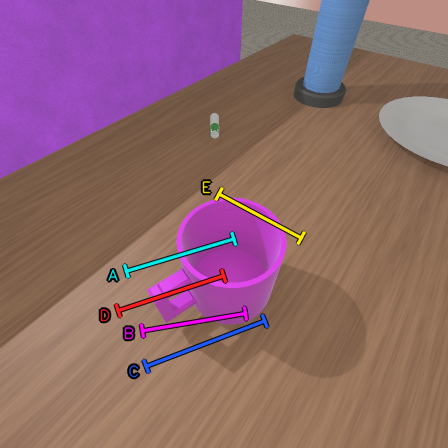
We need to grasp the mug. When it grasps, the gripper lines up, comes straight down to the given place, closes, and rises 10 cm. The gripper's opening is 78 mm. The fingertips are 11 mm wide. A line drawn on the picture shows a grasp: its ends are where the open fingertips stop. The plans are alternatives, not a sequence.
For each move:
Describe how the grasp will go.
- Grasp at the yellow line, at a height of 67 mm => It slips out as the fingers close.
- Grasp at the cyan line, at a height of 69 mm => It's held firmly, and lifts cleanly.
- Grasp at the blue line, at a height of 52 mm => The fingers miss it, and close on air.
